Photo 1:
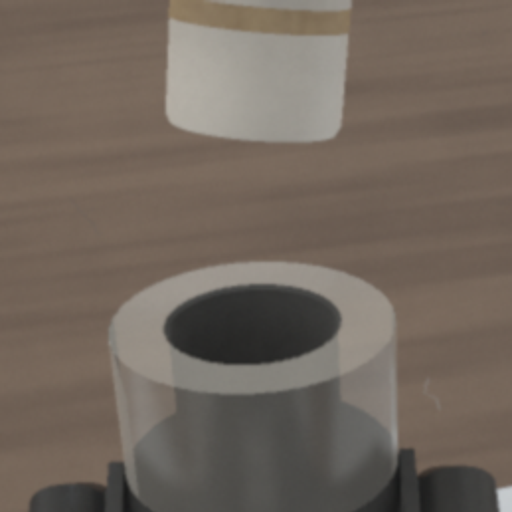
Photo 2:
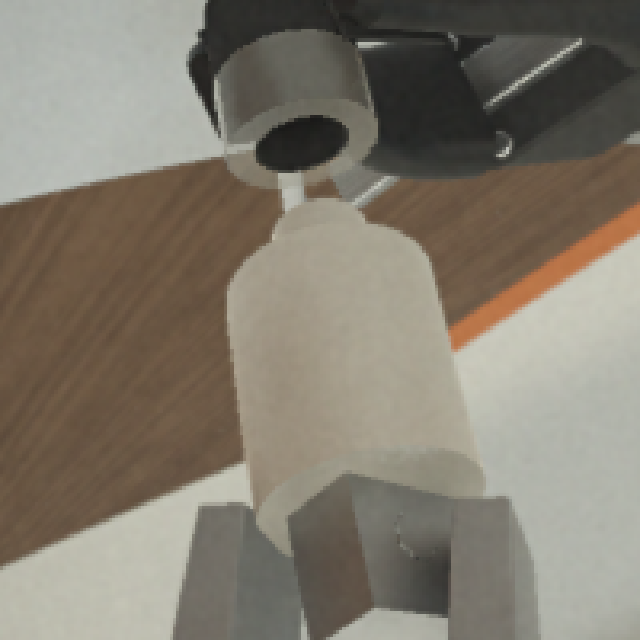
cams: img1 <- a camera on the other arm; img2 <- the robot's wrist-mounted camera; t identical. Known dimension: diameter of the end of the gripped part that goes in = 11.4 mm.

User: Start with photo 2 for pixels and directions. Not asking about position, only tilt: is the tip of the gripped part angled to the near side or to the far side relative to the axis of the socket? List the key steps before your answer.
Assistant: If it were straight, the gripped part would be seen about 61° from end-on
It's seen about 48° from end-on
Its tail end leans 61 - 48 = 13° to the near side, so its tip points to the far side
=> far side
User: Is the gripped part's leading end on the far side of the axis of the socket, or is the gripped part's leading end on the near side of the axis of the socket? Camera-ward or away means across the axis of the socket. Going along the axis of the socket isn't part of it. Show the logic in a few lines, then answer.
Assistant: Photo 2: tip at [318, 229], socket at [302, 145]
Photo 1: tip at [253, 126], socket at [252, 322]
Let g be the gap along the axis, d the offset away from photo 2's camera, and s the offset to the right in photo 2
s ≈ -0.3 mm
In photo 2 it looks 10.4 mm out along the axis: 0.83 g + 0.55 d = 10.4
In photo 1 it looks 12.6 mm out along the axis: 0.89 g - 0.32 d - 0.32 s = 12.6
Solving: g = 13.5 mm, d = -1.5 mm
=> near side
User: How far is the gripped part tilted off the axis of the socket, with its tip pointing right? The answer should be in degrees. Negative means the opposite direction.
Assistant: +2
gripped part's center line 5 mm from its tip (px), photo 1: [258, 47]
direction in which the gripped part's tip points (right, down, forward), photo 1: [-0.09, 0.93, 0.36]
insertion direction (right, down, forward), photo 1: [0.02, 0.84, 0.54]
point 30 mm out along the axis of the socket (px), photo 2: [351, 357]
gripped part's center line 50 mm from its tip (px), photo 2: [396, 617]
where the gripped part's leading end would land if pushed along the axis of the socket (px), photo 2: [298, 138]
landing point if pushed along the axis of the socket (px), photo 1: [265, 313]
